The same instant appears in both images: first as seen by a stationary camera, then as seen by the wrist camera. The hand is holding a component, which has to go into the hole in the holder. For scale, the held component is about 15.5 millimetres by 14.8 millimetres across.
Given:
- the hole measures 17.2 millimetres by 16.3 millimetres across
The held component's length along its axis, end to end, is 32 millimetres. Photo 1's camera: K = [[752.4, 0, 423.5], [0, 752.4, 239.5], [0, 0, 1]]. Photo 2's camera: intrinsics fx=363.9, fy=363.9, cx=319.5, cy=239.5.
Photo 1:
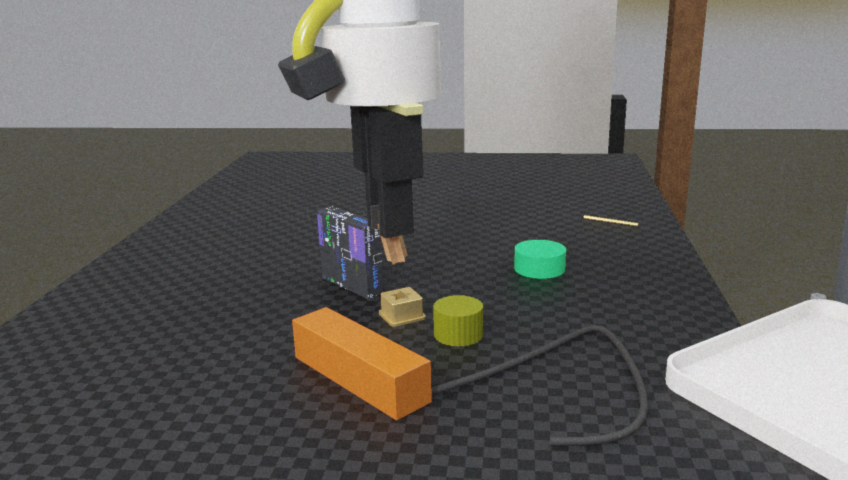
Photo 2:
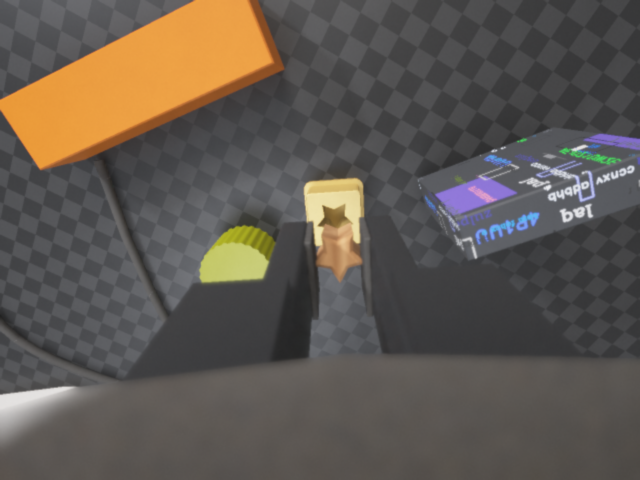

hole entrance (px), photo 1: (401, 295)
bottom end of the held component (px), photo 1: (398, 260)
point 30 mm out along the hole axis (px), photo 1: (400, 258)
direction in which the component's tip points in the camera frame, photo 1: [0.22, 0.88, 0.42]
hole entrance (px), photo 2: (334, 219)
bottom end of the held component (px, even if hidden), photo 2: (338, 240)
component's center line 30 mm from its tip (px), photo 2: (338, 255)
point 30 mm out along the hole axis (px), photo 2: (334, 244)
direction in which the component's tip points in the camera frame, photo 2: [0.06, -0.15, 0.99]
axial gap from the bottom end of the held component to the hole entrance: 28.1 mm
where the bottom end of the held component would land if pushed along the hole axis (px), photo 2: (338, 217)
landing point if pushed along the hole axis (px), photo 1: (399, 294)
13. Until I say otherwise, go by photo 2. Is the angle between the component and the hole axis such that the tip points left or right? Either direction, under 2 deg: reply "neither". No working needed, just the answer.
neither
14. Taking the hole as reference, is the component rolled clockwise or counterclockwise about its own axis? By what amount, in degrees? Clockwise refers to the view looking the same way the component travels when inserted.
0.0 deg
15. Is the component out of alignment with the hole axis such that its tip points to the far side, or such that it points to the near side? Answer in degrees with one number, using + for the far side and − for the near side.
+12.6
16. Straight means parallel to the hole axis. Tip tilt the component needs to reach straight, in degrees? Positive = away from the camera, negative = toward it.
-12.6°
